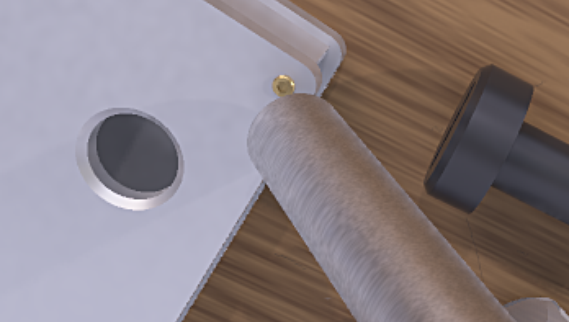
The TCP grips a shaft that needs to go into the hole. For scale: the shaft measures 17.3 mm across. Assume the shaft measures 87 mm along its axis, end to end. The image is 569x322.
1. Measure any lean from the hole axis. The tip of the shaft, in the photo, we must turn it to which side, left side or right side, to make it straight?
right

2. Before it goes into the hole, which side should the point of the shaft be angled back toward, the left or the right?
It should be angled back toward the right.

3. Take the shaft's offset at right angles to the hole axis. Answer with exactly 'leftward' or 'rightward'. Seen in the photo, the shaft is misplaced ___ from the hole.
rightward

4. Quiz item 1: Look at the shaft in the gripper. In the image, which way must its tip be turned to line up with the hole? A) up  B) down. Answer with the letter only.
B

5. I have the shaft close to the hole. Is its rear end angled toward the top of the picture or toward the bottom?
Bottom

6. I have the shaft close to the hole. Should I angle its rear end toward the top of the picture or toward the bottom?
Top

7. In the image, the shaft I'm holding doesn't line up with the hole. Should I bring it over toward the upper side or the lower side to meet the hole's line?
lower

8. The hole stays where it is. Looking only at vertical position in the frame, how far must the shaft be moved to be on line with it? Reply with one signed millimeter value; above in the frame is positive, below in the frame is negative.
-8 mm
